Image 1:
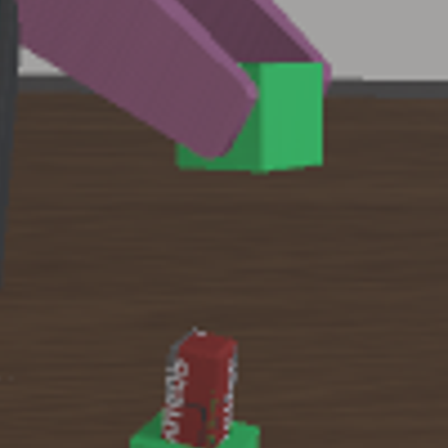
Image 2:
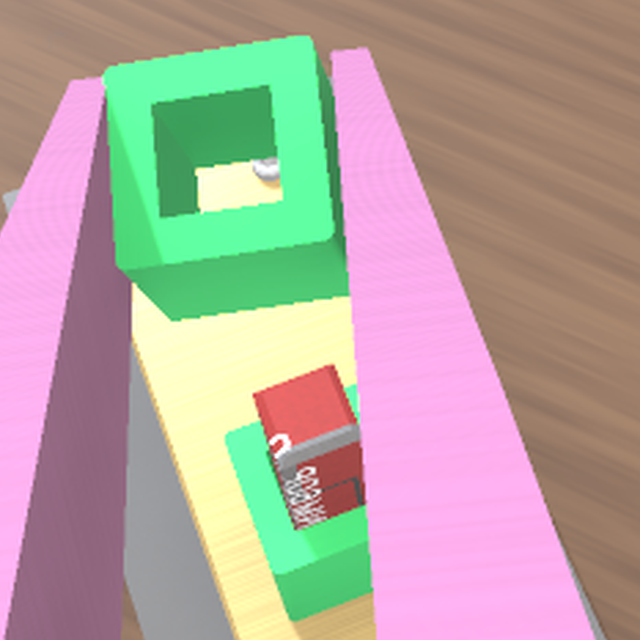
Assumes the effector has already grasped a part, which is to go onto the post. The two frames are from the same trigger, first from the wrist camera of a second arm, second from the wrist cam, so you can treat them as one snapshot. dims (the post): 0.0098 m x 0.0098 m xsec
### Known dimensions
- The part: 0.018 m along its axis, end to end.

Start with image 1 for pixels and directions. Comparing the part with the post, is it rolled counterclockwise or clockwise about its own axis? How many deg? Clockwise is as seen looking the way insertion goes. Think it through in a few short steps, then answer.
Across its lower end, its midline runs from (208, 164) to (295, 168)
Matched to the post, that would run from (201, 165) to (301, 167)
So it's rolled about 16° clockwise
Answer: clockwise, 16°
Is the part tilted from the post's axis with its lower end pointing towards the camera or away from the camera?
towards
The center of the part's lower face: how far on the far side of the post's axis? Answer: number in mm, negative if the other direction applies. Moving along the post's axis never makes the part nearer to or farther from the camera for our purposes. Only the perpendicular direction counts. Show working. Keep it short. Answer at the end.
Image 1: lower end at (250, 166), post at (204, 340)
Image 2: lower end at (255, 213), post at (306, 412)
Let g be the gap along the axis, d the offset away from image 1's camera, and s the offset to the right in image 1
s ≈ 5.2 mm
In image 1 it looks 31.5 mm out along the axis: 0.93 g + 0.37 d = 31.5
In image 2 it looks -0.2 mm across the axis (right is positive): -0.89 d - 0.45 s = -0.2
Solving: g = 34.8 mm, d = -2.4 mm
Answer: -2.4
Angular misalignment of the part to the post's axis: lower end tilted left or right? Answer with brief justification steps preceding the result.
Lower end at (250, 166)
10 mm back along its center line: (250, 110)
If it were straight, that would be at (256, 111)
The difference has a component of 6.2 px left
At about 5.62 px/mm, that's 6.2 / 5.62 = 1.1 mm
Its tail end leans asin(1.1 / 10) = 6° that way, so its lower end points right
Answer: right
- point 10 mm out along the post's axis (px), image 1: (209, 290)
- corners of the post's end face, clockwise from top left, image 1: (177, 342), (193, 329), (231, 339), (216, 352)
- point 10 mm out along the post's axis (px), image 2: (297, 374)
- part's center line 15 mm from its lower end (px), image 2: (223, 163)
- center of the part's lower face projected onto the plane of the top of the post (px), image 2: (293, 366)
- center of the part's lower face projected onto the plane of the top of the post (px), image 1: (232, 348)
